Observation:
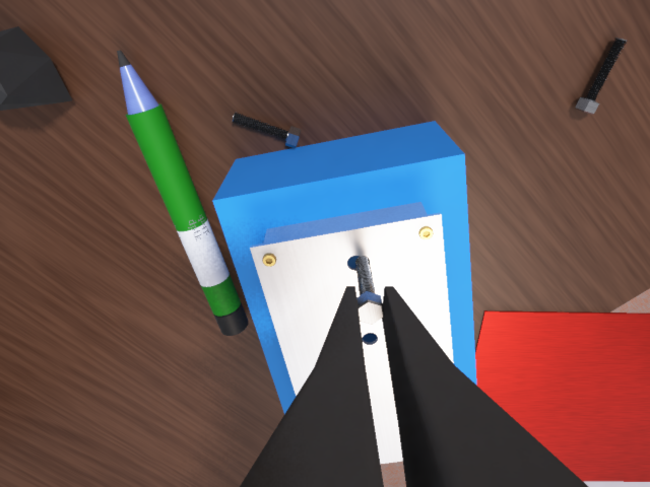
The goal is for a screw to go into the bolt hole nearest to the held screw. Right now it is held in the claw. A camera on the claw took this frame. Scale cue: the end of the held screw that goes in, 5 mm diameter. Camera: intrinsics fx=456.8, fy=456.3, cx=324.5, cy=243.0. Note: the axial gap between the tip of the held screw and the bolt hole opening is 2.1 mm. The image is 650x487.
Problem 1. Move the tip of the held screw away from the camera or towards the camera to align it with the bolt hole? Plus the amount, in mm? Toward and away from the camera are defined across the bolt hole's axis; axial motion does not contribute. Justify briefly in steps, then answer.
Tip at (362, 261), bolt hole at (355, 263)
Gap along the axis ≈ 2.1 mm
Pushed straight in, it lands at (362, 258)
Its miss has a component of 3.8 px towards the camera
Scale that way ≈ 2.51 px/mm
Offset = 3.8 / 2.51 = 1.5 mm
=> 1.5 mm away
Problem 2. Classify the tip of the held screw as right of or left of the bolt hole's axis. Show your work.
Tip at (362, 261), bolt hole at (355, 263)
Gap along the axis ≈ 2.1 mm
Pushed straight in, it lands at (362, 258)
Its miss has a component of 7.1 px right
Scale that way ≈ 2.92 px/mm
Offset = 7.1 / 2.92 = 2.4 mm
=> Right
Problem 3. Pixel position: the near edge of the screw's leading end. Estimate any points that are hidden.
(361, 255)
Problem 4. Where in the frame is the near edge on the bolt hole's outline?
(354, 255)
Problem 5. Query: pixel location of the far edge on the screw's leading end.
(363, 267)
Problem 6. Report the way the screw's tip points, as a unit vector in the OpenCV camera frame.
[0.00, -0.47, 0.88]
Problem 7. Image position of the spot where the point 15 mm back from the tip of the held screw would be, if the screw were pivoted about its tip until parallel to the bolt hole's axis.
(366, 286)
